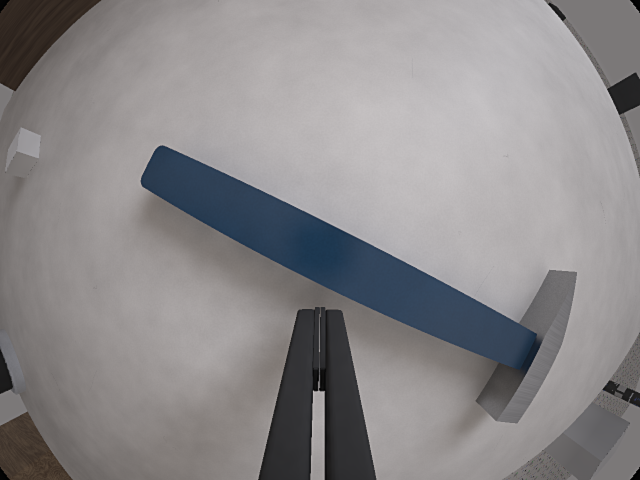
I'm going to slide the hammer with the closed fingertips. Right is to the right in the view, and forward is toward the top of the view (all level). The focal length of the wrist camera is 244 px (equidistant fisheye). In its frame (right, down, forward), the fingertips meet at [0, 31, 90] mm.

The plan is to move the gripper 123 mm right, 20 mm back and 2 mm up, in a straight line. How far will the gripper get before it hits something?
About 18 mm
